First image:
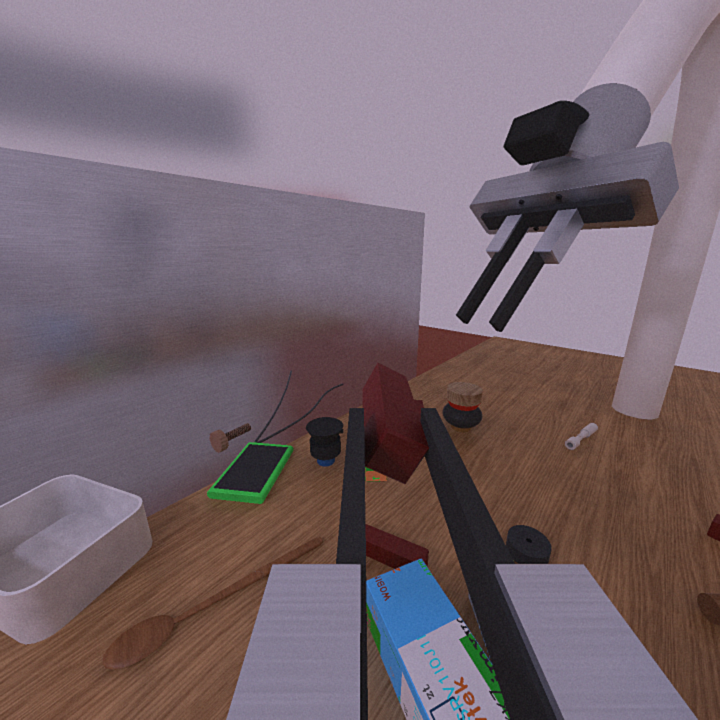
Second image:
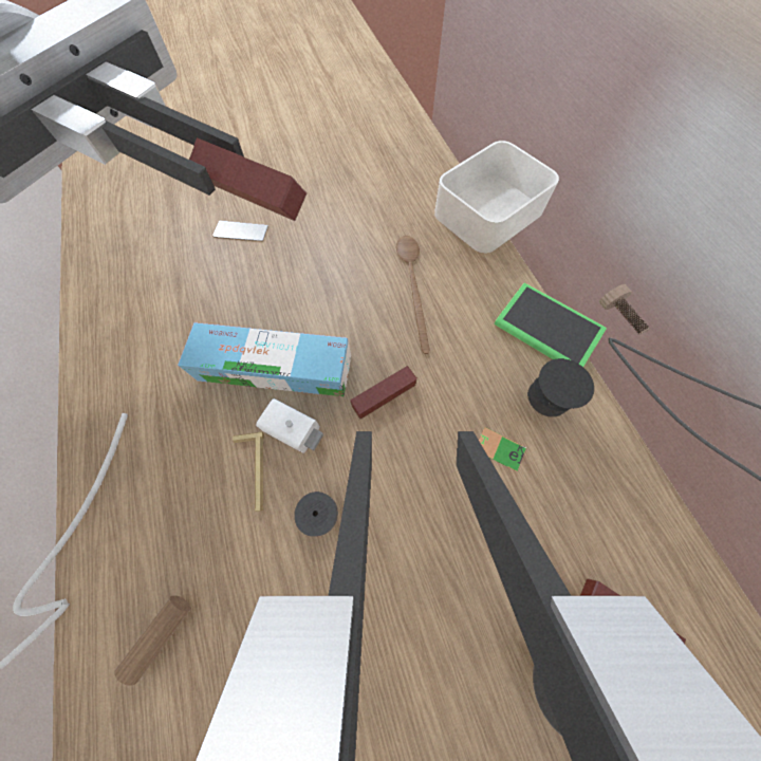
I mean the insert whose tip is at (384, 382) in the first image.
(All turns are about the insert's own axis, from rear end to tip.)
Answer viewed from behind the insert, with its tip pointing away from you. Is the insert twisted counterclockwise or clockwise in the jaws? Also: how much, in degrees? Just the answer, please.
clockwise, 28°
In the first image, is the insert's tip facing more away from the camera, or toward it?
away
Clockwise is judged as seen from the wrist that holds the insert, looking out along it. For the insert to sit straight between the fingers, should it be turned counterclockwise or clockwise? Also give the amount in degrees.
counterclockwise, 28°
